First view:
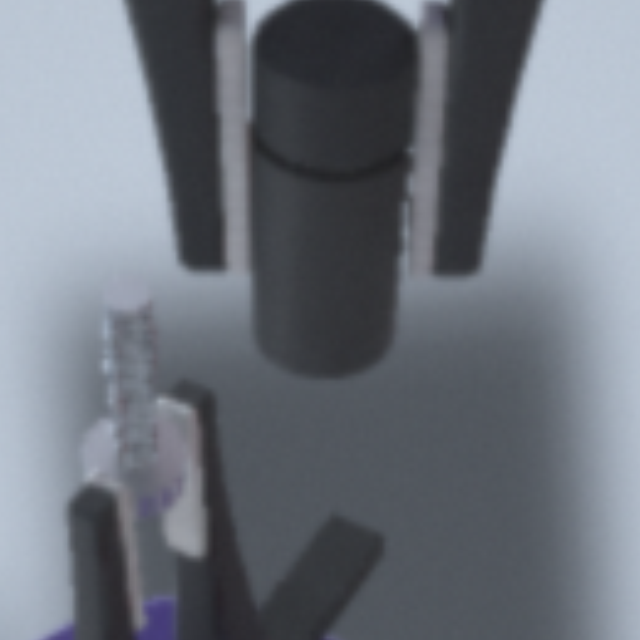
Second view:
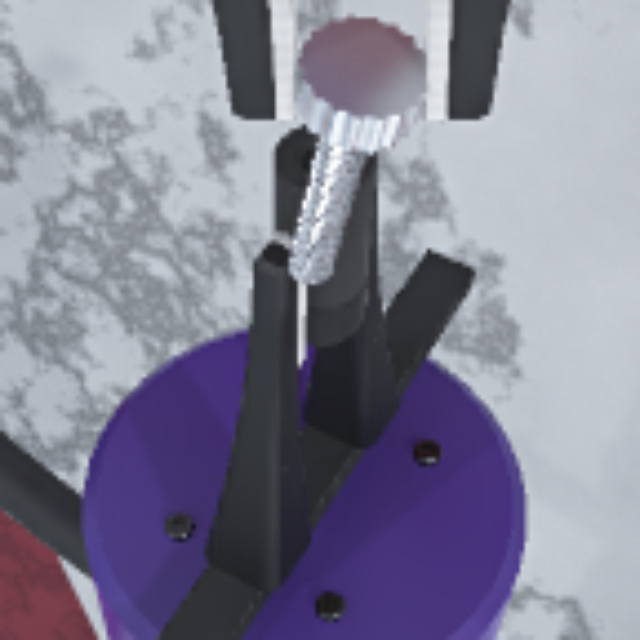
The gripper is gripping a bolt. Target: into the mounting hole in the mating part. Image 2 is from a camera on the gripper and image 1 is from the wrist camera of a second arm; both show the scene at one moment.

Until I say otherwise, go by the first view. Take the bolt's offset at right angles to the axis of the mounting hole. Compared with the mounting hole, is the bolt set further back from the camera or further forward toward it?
Further back
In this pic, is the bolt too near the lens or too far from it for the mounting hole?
Too far
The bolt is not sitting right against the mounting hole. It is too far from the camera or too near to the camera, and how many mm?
Too far from the camera, by 10.2 mm.
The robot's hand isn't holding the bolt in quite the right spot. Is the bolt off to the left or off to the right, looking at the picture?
It's off to the left.
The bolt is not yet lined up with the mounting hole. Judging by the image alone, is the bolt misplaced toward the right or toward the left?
Toward the left
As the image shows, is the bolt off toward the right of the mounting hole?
No
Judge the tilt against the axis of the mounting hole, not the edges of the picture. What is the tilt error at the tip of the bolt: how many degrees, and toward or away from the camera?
10° toward the camera
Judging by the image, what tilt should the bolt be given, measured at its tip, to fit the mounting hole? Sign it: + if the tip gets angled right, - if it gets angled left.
-2°
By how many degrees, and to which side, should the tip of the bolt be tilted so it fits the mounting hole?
2° to the left
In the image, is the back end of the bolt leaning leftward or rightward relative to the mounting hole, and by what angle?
Leftward, 2°
